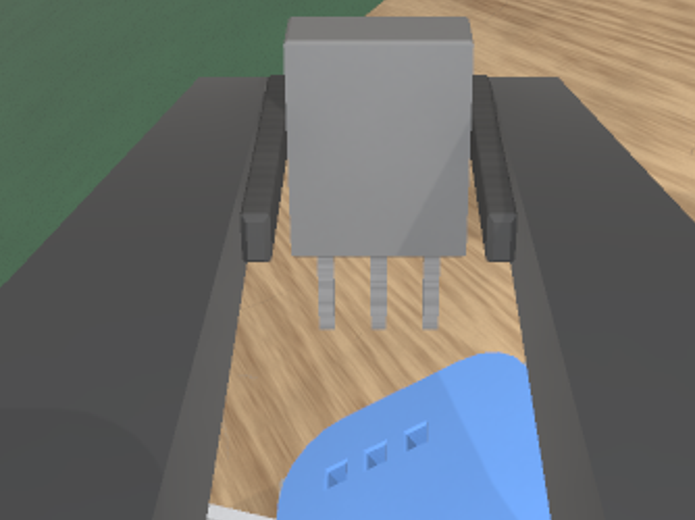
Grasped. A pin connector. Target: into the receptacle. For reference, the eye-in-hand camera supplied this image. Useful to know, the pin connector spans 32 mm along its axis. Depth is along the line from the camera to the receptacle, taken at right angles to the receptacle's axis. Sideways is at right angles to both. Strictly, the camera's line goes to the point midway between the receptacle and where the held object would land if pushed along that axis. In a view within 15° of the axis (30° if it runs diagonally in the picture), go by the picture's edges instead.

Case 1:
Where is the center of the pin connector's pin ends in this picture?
[378, 325]

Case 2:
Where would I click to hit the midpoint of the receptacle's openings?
[374, 455]

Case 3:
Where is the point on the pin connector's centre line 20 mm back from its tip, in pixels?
[378, 146]

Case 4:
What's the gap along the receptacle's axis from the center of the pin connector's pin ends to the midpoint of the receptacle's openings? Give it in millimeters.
14.8 mm

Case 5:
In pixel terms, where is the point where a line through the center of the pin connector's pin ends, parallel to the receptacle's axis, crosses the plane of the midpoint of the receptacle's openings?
[457, 419]

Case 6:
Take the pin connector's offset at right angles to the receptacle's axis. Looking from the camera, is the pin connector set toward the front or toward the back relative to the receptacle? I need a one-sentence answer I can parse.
It is set toward the front.

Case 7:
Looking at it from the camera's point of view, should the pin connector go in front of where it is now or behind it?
behind

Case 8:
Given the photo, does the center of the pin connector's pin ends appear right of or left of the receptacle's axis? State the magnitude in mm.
8.9 mm right

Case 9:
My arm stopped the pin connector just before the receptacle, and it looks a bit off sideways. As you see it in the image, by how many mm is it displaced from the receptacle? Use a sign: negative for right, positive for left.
-8.9 mm

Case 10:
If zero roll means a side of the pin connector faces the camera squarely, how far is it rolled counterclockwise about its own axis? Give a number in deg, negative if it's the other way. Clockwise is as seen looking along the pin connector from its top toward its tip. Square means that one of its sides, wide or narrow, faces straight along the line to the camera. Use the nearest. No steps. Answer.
0
